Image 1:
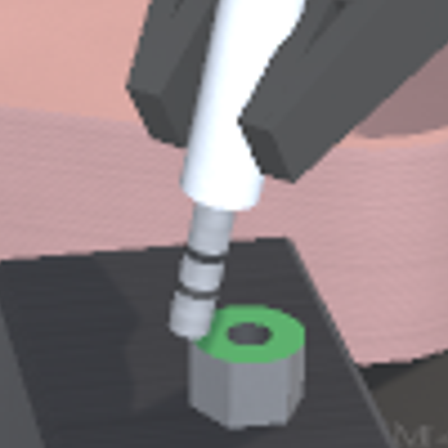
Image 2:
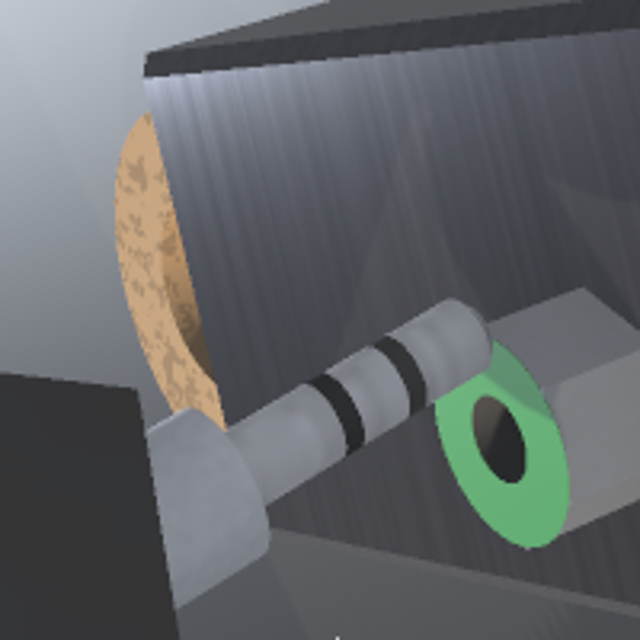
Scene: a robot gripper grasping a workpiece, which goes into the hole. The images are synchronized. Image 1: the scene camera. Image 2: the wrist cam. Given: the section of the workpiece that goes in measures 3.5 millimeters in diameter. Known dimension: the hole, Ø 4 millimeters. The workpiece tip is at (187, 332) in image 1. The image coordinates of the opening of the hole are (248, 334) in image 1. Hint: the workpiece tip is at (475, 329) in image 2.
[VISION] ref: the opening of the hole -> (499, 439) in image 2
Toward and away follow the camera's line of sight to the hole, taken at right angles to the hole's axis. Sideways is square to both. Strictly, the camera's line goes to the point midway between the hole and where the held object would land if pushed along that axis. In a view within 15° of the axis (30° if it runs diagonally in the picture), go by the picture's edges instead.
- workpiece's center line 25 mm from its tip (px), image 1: (245, 71)
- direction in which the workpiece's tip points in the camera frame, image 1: [-0.23, 0.86, 0.46]
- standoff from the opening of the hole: 0 mm
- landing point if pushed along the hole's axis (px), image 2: (481, 326)
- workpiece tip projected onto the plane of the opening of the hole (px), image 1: (187, 335)

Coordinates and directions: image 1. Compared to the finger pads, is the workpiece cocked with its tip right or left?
left

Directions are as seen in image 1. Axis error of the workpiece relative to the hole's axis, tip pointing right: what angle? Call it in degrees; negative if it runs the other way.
-10

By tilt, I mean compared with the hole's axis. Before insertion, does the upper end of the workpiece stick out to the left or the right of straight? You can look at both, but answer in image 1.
right
